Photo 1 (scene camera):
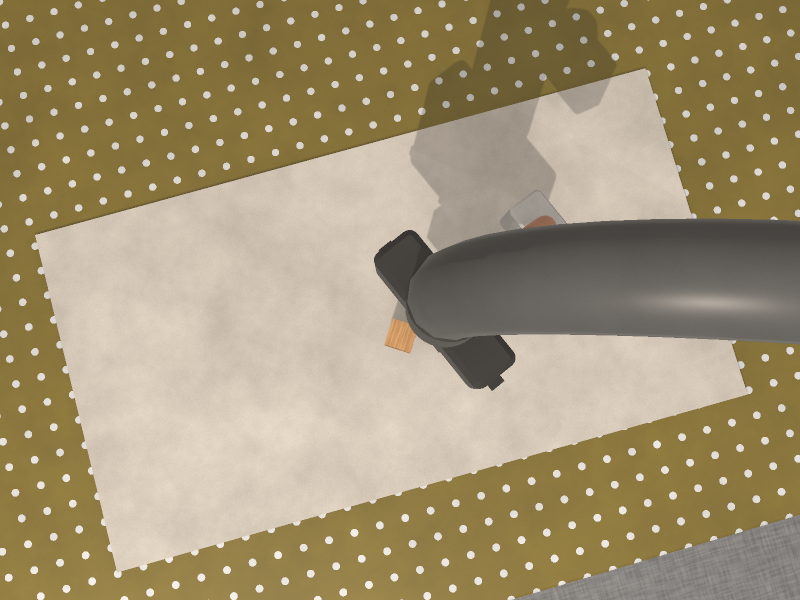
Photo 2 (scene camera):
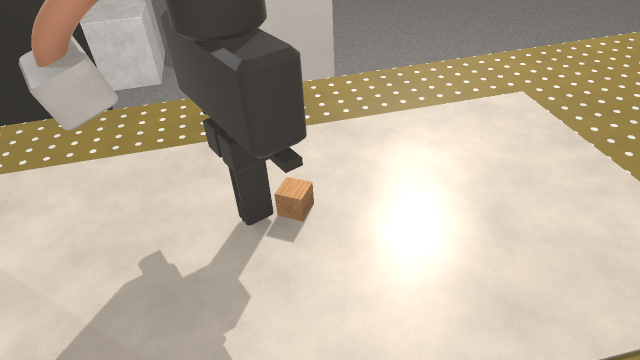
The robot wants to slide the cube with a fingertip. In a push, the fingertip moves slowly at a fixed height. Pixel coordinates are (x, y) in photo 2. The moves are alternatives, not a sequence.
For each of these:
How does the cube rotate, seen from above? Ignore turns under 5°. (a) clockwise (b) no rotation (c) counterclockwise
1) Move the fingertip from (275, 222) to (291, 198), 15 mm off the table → b
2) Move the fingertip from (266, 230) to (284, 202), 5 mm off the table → a
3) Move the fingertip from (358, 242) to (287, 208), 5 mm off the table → a
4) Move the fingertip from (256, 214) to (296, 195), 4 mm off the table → a
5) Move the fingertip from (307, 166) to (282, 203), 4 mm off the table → c
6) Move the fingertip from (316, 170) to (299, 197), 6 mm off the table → b
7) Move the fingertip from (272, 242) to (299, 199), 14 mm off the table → c
